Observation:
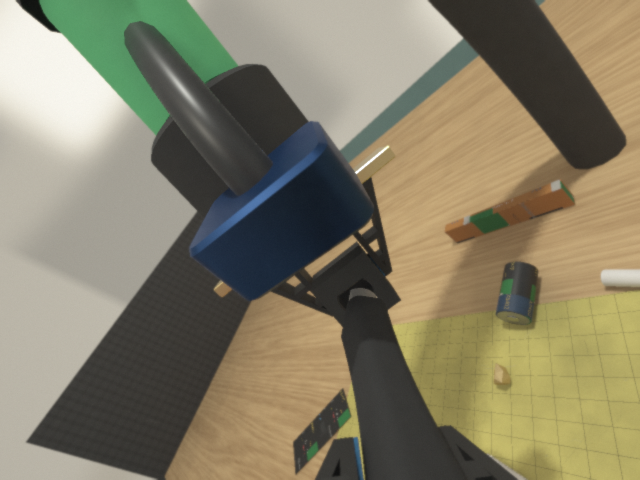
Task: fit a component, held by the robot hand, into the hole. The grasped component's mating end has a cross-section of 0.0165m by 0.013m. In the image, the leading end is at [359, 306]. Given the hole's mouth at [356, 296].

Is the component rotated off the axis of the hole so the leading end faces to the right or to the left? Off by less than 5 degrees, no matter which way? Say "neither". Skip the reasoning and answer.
neither

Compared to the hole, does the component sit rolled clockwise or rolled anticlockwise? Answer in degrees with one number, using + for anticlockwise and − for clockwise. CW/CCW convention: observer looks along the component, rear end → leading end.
42

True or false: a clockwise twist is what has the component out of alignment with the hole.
False

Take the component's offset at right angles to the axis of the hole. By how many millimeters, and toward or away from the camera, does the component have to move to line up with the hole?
5.2 mm away from the camera.
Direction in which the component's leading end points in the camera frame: [-0.01, -0.23, 0.97]
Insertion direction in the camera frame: [-0.01, -0.23, 0.97]
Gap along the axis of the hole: 22.6 mm
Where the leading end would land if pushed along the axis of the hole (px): [353, 286]
